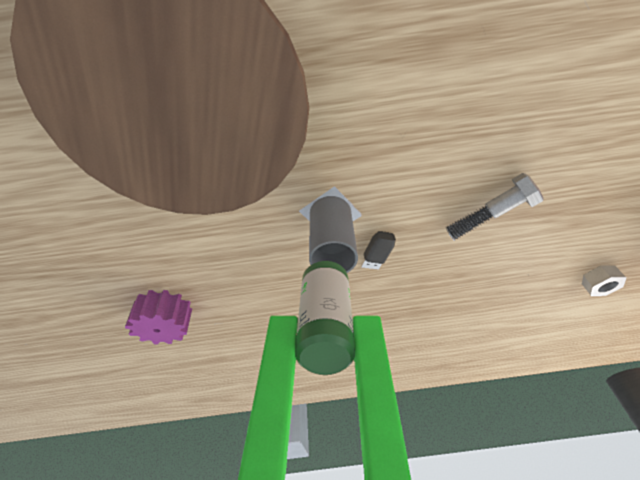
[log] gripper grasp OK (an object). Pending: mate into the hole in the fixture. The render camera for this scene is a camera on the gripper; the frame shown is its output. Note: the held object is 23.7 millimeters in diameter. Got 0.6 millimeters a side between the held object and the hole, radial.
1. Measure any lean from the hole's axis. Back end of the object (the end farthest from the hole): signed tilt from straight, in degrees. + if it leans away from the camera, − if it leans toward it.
-9°
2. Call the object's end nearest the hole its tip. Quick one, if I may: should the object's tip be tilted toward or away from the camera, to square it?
Toward
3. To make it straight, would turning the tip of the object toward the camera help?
Yes
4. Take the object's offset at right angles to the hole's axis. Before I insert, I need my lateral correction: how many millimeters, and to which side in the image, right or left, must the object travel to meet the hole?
5 mm, right
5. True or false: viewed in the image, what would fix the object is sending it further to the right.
True
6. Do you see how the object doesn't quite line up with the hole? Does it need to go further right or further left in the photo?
It needs to go further right.
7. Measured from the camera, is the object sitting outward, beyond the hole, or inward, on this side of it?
Inward
